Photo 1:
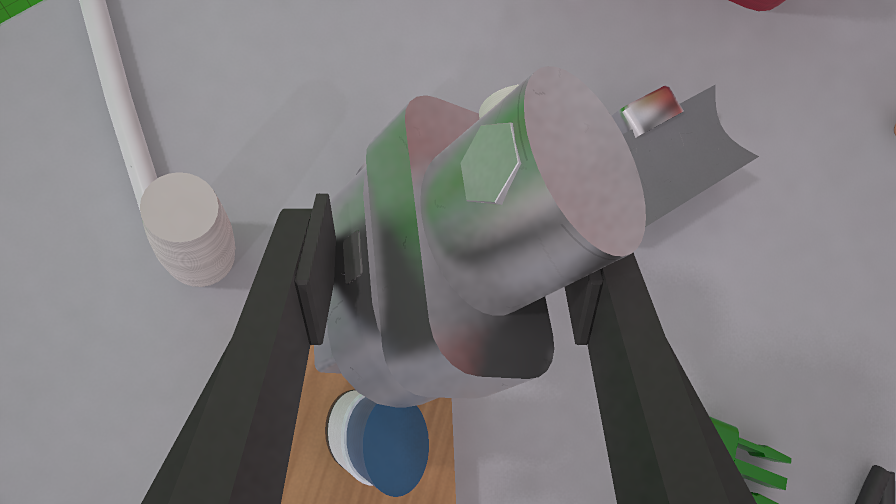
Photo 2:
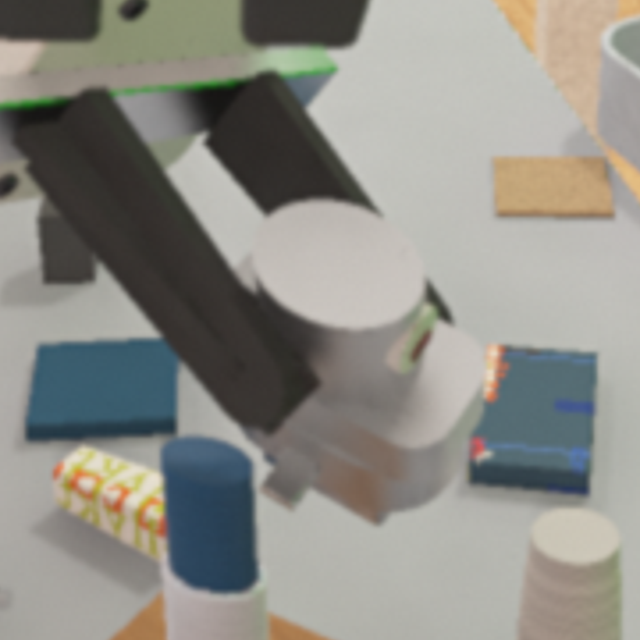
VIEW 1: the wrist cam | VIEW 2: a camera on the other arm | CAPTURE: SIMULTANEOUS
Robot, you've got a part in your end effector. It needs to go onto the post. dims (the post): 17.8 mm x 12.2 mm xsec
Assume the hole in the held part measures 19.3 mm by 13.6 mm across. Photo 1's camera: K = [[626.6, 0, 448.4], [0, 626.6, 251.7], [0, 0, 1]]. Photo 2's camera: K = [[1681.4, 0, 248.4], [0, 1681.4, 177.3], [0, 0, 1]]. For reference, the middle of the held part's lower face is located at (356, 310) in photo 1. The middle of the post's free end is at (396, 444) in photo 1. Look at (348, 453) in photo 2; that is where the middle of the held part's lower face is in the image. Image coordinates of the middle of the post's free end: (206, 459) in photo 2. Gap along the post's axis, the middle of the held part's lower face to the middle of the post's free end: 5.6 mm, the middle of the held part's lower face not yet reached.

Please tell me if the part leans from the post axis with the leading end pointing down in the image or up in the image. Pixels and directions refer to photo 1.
Down
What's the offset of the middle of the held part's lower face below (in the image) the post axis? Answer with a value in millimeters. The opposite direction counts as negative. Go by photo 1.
-23
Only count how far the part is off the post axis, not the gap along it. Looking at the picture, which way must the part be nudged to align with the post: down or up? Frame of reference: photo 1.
Down
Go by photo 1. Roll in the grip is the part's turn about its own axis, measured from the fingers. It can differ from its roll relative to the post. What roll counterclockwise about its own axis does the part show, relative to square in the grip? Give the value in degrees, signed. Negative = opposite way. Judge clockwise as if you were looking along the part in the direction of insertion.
9
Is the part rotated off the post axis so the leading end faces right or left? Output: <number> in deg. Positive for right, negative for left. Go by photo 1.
-21
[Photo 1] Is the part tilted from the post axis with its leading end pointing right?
No
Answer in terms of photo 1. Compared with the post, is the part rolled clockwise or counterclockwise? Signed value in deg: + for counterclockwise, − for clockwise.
-1
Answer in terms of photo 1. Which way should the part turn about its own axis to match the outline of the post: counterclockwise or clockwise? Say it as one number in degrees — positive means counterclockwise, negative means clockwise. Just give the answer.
1
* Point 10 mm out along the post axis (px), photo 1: (408, 449)
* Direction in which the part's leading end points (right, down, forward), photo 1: [-0.60, 0.40, 0.69]
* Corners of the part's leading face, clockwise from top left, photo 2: (318, 381), (437, 446), (380, 529), (260, 460)
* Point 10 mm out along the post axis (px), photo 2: (203, 410)
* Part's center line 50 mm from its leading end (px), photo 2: (338, 279)
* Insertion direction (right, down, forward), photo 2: [0.04, 0.89, 0.44]
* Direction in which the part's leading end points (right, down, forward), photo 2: [0.08, 0.62, 0.78]
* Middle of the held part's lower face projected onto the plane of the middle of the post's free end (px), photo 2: (349, 481)
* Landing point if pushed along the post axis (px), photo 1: (352, 314)
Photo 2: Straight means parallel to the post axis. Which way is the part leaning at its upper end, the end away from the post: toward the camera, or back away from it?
Toward the camera
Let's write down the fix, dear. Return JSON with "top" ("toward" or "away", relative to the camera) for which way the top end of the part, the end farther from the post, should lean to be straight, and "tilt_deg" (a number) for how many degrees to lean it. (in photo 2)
{"top": "away", "tilt_deg": 25}
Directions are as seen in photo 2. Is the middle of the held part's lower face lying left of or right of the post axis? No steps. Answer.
Right
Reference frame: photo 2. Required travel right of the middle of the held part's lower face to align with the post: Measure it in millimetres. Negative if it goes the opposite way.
-24
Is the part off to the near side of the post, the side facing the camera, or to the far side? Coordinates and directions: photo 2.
near
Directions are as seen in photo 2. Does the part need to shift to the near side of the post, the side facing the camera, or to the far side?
far
